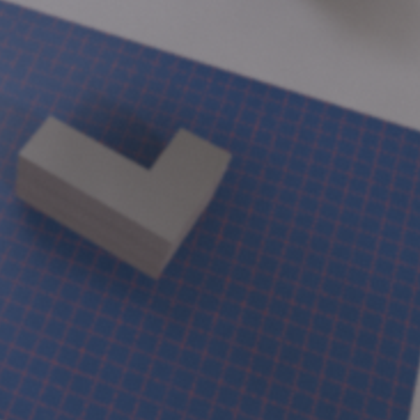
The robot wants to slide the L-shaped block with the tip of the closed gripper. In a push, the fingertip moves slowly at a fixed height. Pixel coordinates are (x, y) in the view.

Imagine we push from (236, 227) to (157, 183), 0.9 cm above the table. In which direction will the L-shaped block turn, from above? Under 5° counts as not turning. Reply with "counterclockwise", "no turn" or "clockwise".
counterclockwise
